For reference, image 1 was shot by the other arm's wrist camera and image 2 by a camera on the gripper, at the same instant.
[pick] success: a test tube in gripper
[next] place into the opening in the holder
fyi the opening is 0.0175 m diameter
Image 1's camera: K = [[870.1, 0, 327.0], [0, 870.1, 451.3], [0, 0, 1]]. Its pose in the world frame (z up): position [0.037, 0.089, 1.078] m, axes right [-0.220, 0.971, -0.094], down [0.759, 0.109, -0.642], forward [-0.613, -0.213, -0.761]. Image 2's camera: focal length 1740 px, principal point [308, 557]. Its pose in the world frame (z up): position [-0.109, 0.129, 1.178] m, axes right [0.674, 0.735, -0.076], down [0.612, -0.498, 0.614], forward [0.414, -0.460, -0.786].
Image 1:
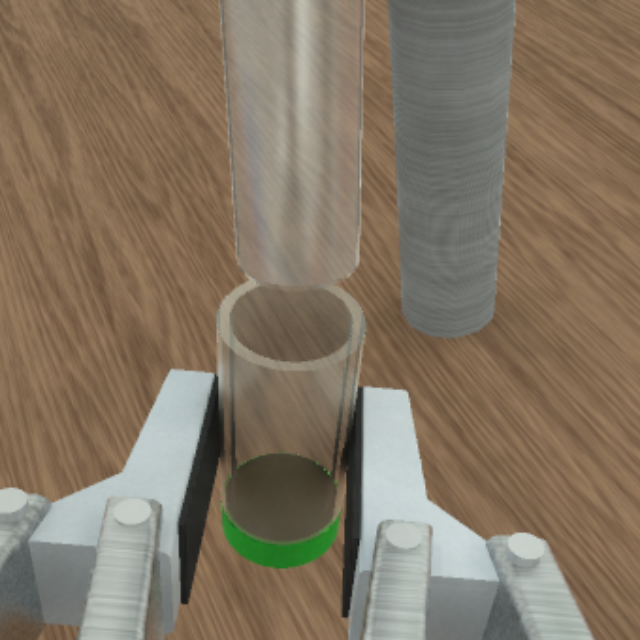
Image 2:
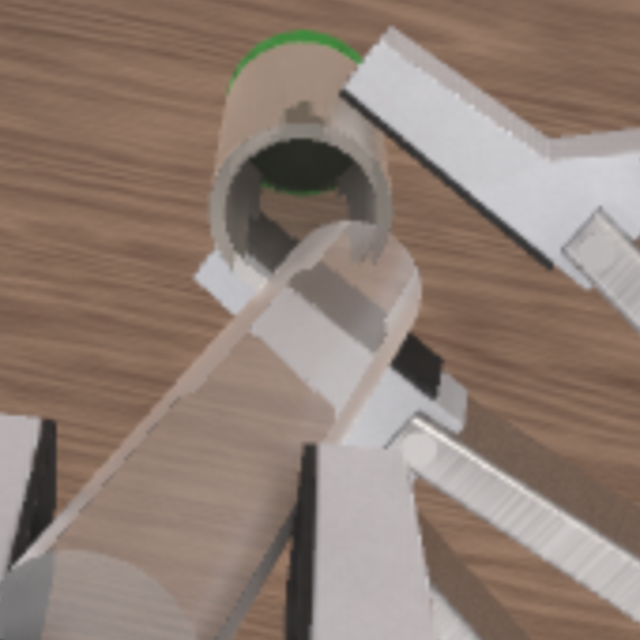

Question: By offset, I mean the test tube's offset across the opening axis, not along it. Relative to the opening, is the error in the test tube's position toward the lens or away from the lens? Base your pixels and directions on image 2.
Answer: Away from the lens
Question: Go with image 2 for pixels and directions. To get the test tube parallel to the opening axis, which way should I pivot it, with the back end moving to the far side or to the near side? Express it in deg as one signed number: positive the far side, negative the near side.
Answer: 4.1
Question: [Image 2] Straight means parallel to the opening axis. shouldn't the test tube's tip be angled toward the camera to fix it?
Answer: yes
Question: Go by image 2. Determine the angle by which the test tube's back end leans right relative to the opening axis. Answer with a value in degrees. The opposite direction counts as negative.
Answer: -12.7
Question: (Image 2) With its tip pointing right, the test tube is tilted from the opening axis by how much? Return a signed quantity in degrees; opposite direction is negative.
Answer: 12.7
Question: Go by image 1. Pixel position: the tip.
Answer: [298, 267]
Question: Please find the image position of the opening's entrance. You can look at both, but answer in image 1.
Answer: [291, 319]
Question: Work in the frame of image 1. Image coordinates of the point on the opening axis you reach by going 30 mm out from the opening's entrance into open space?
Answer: [302, 117]
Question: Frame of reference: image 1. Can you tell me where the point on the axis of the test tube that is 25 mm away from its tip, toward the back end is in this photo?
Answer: [293, 48]
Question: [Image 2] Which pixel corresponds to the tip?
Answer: [354, 286]
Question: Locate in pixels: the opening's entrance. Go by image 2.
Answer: [300, 213]
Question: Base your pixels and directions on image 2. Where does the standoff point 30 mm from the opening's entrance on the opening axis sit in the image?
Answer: [299, 308]
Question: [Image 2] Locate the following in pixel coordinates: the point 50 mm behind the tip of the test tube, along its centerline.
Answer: [233, 455]
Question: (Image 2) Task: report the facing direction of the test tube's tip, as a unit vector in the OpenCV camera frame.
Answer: [0.22, -0.42, 0.88]
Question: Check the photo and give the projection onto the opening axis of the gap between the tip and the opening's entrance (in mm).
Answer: 14.1 mm
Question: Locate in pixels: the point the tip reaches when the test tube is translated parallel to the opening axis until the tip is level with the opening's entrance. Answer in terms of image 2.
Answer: [351, 243]
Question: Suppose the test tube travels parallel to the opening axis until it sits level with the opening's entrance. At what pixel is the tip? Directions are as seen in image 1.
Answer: [293, 352]
